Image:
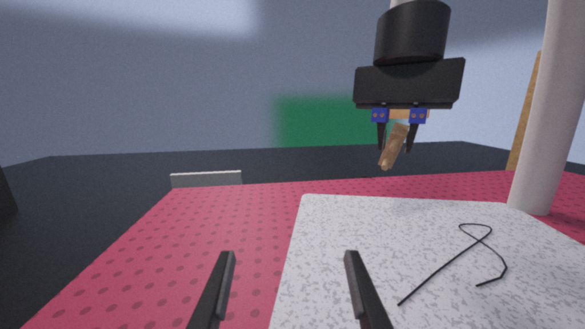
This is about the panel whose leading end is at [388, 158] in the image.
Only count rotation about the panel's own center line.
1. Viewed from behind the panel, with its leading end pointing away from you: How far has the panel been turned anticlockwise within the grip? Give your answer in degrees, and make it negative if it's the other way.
+16
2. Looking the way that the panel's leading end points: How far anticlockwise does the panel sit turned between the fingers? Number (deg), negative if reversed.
+16
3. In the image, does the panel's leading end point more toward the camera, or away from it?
toward
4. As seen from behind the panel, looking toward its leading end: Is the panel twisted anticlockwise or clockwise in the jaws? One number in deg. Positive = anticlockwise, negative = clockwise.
+16
